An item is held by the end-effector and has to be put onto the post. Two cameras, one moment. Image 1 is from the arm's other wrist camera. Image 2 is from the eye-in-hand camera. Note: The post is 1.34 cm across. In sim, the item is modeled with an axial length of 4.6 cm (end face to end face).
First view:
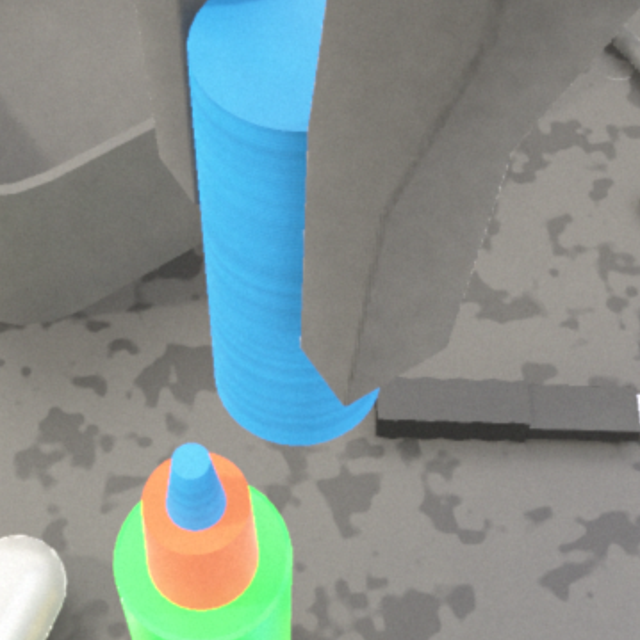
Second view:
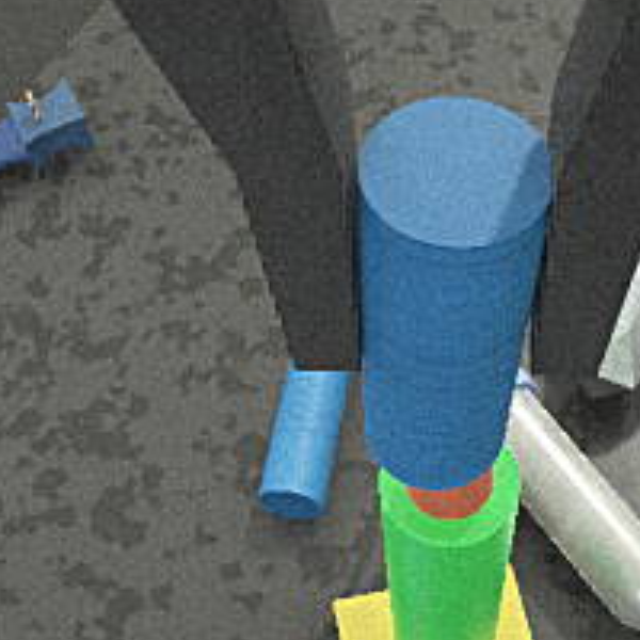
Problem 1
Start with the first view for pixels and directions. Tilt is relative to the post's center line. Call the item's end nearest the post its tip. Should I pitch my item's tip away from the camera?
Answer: Yes.
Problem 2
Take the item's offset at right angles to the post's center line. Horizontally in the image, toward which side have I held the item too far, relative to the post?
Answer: The right.
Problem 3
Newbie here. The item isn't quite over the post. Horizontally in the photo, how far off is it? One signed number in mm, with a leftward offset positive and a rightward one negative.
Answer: -11 mm
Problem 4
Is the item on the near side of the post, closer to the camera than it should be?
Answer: No
